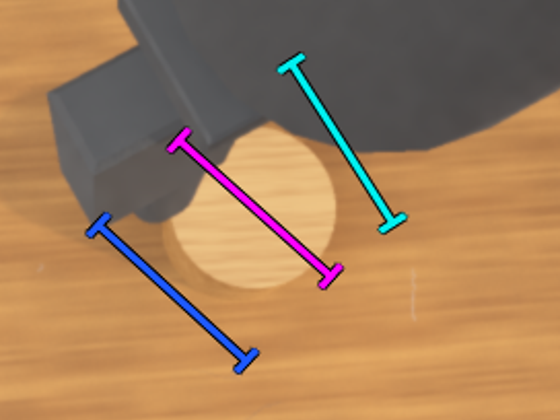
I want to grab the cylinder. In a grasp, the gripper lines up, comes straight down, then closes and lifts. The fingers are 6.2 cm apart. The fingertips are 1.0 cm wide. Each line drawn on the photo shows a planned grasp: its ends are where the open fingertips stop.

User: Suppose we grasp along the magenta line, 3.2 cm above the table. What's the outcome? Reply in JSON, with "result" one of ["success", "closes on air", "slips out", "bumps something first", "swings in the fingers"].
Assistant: {"result": "success"}
